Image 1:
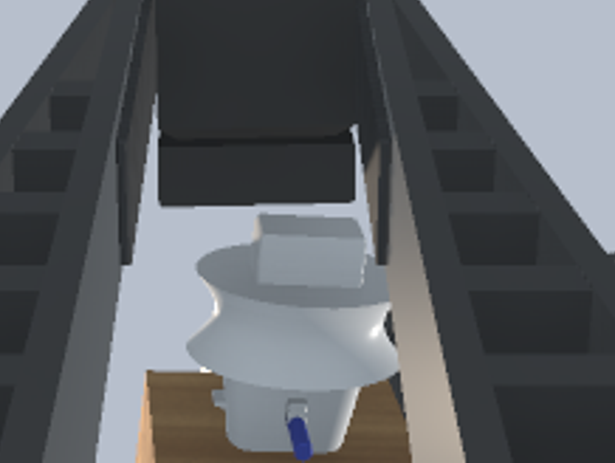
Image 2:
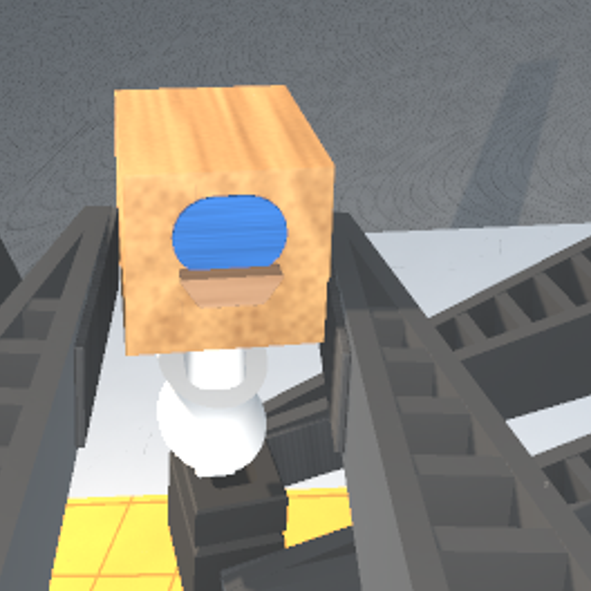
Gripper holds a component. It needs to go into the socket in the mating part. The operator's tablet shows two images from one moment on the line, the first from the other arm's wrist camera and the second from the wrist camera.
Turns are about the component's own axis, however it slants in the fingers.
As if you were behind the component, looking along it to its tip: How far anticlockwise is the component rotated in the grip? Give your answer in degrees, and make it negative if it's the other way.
8
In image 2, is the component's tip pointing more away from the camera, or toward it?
Away
